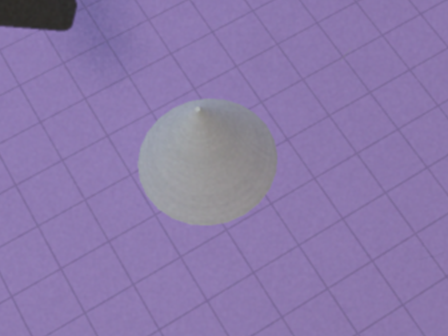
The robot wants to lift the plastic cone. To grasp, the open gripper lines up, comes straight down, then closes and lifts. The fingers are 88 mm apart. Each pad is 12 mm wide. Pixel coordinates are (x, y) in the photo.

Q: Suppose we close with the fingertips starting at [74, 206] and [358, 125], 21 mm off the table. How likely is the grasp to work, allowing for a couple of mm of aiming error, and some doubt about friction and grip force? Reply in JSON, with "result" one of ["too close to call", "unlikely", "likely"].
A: {"result": "unlikely"}
